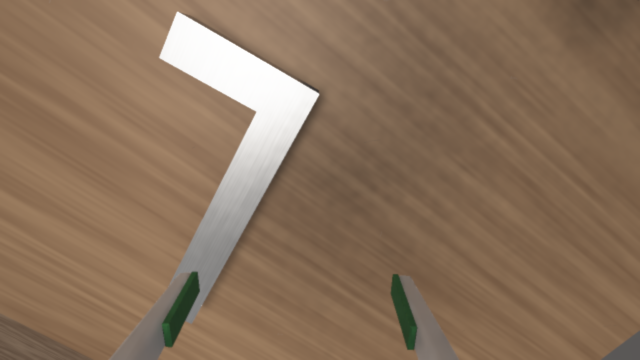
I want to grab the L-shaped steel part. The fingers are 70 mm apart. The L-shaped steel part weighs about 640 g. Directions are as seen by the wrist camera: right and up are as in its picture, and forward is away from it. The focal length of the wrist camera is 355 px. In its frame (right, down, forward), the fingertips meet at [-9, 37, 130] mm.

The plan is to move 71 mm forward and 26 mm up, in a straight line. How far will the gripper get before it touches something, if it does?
About 66 mm

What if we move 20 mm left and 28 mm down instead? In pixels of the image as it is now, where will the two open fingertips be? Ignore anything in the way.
[144, 356] and [336, 358]
